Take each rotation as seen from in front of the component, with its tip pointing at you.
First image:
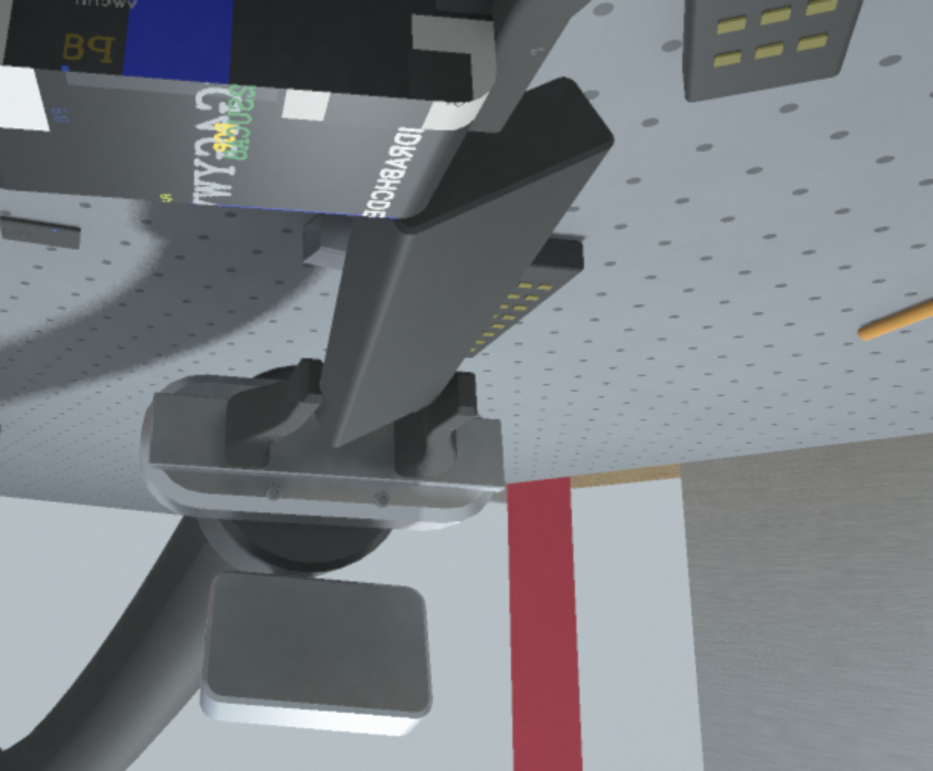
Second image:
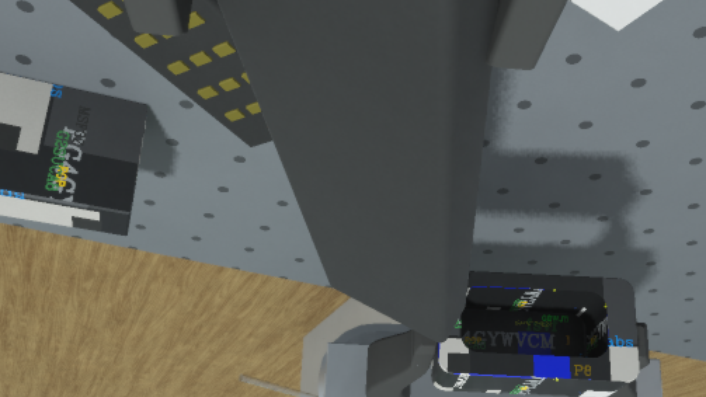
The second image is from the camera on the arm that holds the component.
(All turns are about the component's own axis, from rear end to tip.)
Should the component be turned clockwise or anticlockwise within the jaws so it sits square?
Clockwise
